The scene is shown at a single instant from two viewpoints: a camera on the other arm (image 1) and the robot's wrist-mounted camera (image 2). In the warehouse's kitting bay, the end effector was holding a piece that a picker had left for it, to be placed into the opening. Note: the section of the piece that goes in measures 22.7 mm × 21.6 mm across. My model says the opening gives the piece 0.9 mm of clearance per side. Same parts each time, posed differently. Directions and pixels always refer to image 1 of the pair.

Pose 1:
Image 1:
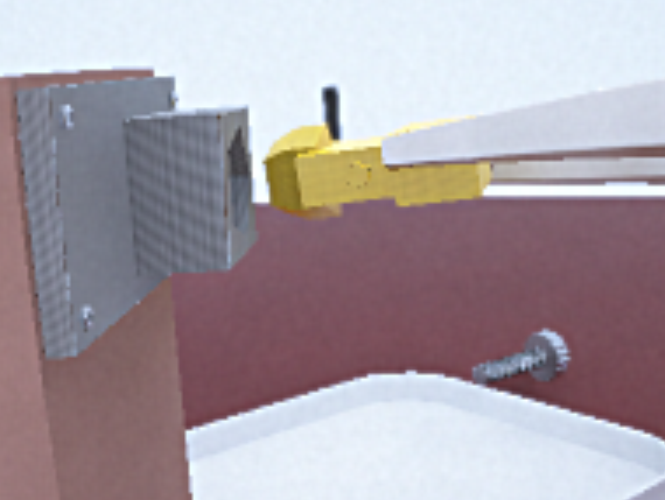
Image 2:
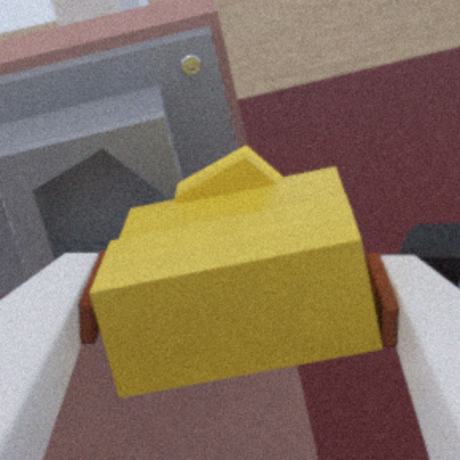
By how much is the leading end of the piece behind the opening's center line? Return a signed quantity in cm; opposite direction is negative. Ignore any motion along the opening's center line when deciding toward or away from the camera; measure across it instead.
2.6
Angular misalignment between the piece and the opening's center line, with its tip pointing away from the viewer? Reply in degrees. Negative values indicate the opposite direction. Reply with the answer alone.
8
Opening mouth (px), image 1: (240, 182)

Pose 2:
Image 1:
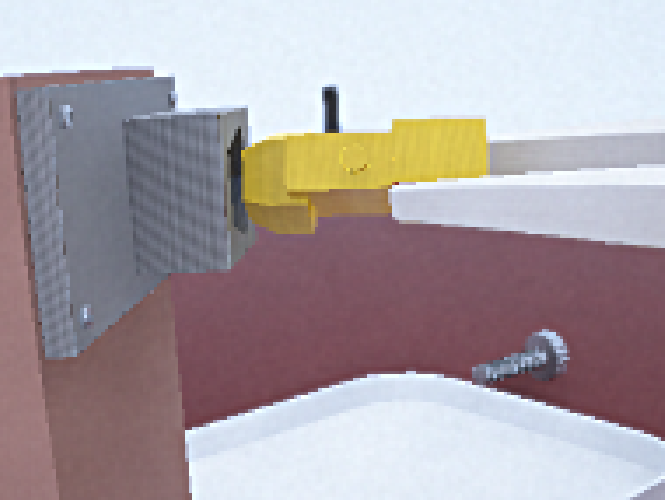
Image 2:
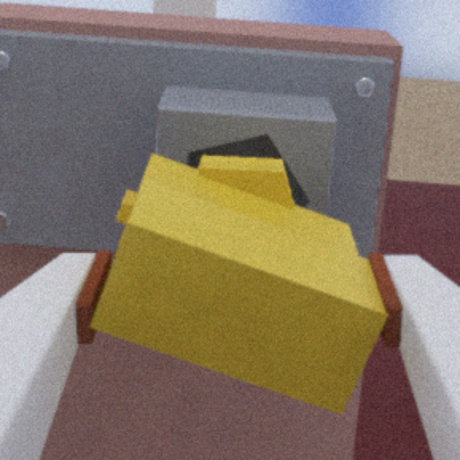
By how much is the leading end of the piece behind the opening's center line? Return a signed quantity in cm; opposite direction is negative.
0.0
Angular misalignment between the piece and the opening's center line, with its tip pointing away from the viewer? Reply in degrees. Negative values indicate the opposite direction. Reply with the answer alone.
0
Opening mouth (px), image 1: (240, 182)

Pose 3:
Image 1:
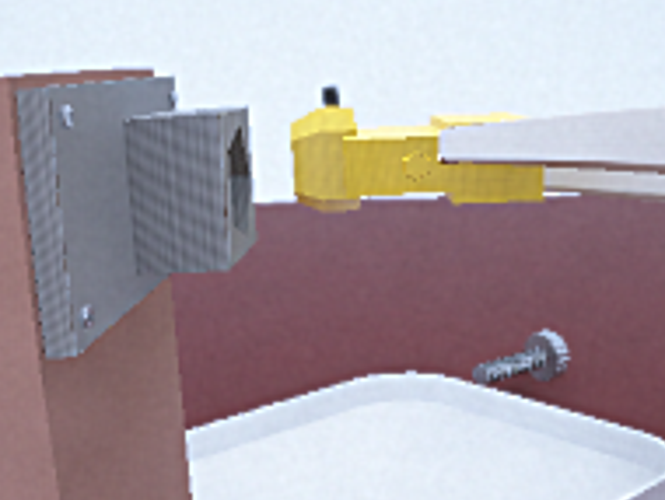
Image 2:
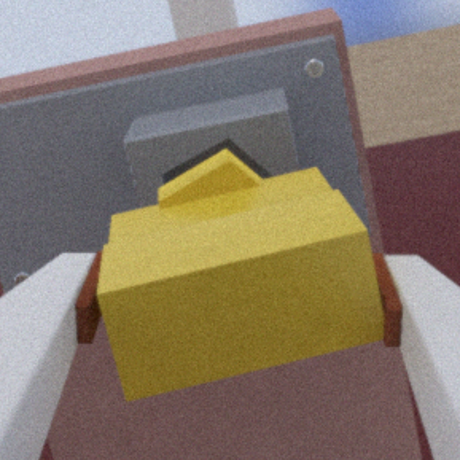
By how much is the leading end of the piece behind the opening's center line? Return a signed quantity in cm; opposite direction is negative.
0.0
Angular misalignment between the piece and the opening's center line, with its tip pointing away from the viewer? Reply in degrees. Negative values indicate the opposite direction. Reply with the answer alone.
-6
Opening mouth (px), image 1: (240, 182)

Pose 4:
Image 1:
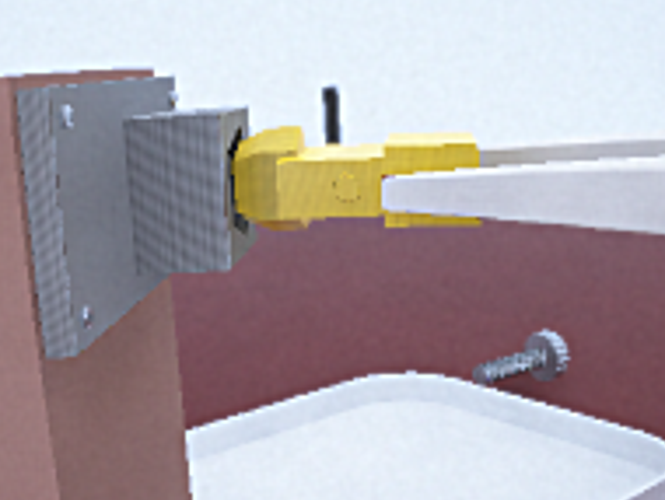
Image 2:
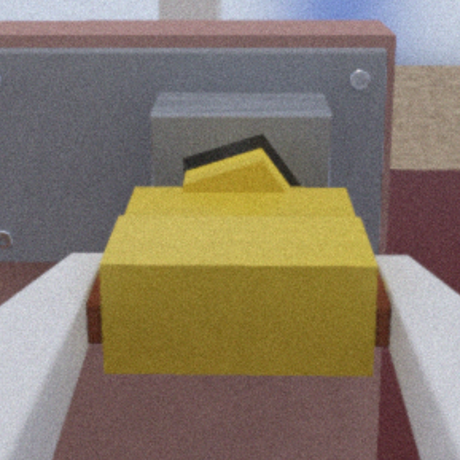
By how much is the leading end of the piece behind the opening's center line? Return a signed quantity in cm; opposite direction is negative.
0.0
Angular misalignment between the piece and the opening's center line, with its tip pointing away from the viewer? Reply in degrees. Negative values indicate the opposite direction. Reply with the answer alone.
0
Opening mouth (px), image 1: (240, 182)
